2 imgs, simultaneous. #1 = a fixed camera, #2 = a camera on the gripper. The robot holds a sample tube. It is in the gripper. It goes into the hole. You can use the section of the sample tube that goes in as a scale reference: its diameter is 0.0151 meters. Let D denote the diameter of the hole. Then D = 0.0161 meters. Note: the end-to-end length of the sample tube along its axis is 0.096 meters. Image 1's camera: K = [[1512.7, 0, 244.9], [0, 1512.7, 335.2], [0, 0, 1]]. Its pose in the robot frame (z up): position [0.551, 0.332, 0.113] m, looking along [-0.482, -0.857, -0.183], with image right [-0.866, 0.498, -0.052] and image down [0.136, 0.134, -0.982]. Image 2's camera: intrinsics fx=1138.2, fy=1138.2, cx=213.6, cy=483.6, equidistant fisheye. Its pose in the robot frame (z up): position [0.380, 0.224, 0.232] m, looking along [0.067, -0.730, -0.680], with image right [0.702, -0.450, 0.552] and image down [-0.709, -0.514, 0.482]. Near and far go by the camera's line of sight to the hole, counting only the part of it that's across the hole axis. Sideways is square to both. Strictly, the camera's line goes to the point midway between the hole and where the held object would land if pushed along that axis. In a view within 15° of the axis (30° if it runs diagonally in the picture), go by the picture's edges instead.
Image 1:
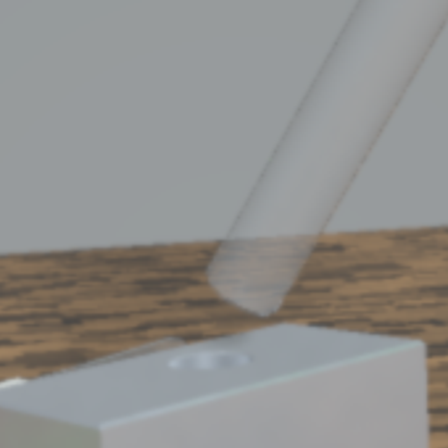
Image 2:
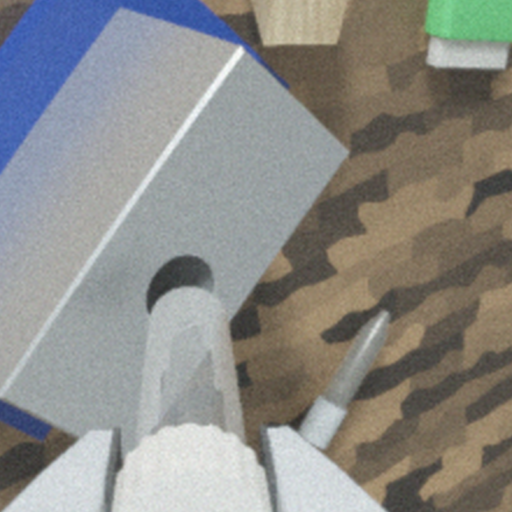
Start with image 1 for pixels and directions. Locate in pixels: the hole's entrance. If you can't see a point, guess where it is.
(210, 360)

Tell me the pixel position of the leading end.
(239, 294)

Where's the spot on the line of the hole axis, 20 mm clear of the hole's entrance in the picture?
(204, 256)

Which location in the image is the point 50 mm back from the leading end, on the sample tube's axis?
(370, 65)

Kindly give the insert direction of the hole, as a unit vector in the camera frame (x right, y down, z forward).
[0.05, 0.98, 0.18]

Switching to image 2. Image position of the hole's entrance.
(181, 293)

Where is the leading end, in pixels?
(188, 324)

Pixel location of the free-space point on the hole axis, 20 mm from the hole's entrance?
(238, 331)

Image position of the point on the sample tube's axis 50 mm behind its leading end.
(190, 410)

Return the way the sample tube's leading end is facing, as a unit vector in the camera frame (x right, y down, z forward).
[-0.02, -0.39, 0.92]

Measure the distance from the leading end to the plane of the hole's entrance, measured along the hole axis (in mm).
13 mm

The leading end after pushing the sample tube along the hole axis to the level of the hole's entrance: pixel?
(155, 300)

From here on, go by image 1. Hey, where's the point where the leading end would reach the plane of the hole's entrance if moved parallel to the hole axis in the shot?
(243, 358)

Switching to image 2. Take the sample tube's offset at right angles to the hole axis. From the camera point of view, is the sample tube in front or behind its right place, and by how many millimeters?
In front, 5 mm

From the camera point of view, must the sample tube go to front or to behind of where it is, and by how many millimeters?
To behind, 5 mm

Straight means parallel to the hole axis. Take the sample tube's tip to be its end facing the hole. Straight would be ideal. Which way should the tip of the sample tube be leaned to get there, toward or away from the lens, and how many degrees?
Toward the lens, 32°

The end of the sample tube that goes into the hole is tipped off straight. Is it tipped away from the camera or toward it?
away
